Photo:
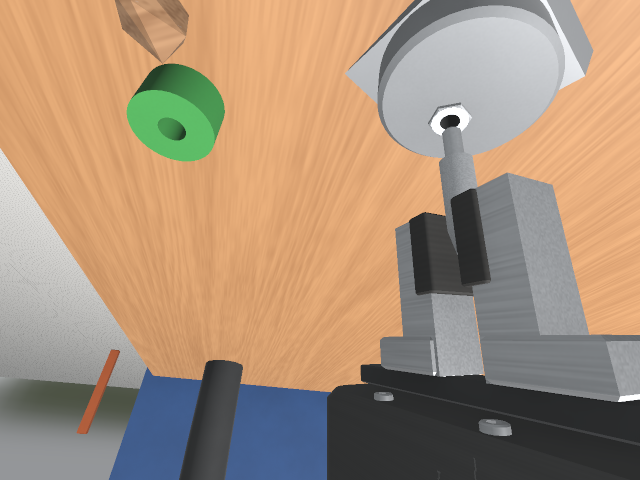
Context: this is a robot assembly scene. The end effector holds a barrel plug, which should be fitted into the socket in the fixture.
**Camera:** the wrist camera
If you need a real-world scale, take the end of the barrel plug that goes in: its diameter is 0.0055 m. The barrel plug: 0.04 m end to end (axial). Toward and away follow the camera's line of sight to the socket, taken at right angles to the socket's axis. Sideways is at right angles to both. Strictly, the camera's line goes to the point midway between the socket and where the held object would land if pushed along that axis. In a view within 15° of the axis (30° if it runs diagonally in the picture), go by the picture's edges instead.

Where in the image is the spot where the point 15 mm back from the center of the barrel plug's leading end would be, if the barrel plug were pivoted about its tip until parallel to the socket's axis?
(454, 166)
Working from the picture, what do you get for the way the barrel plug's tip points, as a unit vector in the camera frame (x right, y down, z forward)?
[0.00, -0.95, 0.31]
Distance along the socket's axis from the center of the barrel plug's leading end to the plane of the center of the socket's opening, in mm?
4 mm
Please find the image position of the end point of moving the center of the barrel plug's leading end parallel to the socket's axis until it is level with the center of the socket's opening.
(450, 122)
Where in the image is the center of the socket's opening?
(449, 122)
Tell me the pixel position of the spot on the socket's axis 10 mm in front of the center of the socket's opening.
(451, 144)
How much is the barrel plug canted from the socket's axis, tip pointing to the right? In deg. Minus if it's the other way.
-2
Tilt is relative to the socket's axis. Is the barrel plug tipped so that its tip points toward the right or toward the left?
Its tip points toward the left.
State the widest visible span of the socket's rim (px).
21 px
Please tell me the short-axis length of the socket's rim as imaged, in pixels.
14 px
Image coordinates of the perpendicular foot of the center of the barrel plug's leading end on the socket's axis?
(450, 129)
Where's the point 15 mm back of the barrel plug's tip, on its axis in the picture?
(457, 172)
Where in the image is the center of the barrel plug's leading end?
(451, 130)
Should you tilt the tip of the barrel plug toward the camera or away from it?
away
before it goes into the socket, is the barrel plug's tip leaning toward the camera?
yes
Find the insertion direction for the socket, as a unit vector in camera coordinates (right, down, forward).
[0.13, -0.86, 0.50]
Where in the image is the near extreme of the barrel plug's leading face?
(450, 126)
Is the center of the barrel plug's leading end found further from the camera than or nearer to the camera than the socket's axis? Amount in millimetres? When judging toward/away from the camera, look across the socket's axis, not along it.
0 mm
